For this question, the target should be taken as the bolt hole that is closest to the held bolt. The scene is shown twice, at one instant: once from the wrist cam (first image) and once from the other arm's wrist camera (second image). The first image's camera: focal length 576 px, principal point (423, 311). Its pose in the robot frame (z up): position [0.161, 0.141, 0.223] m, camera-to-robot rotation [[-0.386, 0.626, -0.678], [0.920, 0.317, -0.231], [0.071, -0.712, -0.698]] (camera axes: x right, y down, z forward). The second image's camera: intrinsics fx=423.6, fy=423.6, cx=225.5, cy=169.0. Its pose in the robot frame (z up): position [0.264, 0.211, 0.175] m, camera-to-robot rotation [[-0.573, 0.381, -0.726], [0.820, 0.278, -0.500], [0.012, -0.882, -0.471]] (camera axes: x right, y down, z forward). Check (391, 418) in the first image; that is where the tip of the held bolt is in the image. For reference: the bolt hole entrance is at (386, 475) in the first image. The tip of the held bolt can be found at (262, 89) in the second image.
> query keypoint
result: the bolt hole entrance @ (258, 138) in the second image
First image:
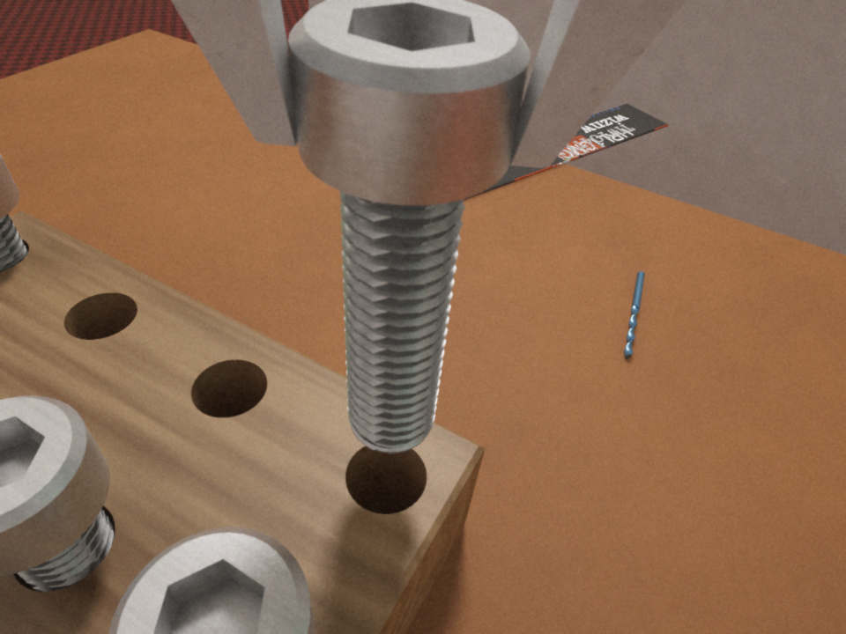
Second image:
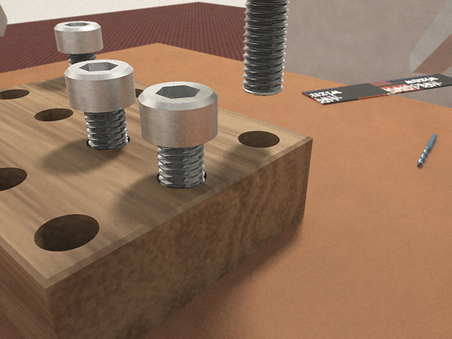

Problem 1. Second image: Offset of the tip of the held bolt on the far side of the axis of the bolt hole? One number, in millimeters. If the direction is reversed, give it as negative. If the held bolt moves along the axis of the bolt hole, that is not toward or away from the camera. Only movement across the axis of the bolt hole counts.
-0.2

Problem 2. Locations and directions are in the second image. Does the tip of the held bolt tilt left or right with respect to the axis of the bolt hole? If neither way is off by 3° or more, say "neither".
neither
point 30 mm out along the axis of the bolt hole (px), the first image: (389, 407)
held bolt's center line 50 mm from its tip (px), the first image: (400, 248)
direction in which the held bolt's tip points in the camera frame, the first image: [-0.07, 0.71, 0.70]
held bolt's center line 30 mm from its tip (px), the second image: (265, 25)
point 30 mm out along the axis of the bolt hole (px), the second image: (261, 81)
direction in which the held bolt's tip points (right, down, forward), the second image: [-0.01, 0.88, 0.47]
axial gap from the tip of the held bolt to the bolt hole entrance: 26.1 mm
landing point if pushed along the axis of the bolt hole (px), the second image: (259, 139)
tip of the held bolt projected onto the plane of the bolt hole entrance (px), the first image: (388, 476)

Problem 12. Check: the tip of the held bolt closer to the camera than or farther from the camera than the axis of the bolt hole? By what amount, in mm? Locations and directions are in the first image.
closer, 0.2 mm
